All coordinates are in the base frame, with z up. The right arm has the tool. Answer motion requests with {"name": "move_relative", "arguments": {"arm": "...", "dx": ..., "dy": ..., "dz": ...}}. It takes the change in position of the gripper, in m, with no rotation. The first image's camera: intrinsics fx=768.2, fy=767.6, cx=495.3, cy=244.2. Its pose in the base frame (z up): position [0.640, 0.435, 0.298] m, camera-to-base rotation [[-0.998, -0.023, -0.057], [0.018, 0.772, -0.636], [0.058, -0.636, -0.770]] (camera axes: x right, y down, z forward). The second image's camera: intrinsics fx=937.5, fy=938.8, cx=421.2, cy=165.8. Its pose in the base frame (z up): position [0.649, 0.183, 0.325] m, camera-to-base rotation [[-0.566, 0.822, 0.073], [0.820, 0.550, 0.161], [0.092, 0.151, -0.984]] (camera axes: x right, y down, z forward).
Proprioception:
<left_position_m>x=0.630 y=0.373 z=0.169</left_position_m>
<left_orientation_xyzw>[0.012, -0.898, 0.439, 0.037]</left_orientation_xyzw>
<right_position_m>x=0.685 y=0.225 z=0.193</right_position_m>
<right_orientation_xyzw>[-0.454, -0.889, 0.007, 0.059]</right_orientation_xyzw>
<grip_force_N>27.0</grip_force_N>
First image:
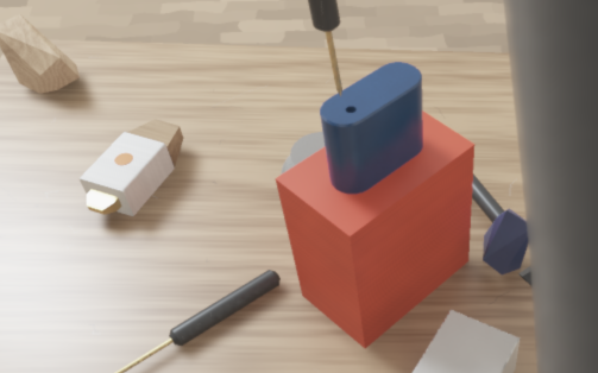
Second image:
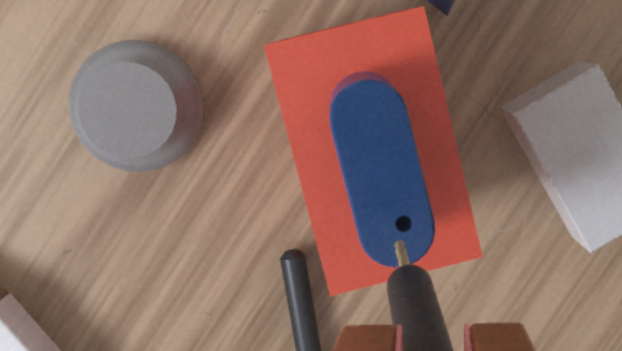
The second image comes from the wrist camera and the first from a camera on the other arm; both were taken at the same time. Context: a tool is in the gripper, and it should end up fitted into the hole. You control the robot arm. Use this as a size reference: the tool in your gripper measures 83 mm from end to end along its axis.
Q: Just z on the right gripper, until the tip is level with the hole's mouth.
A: {"name": "move_relative", "arguments": {"arm": "right", "dx": 0.000, "dy": 0.000, "dz": -0.006}}
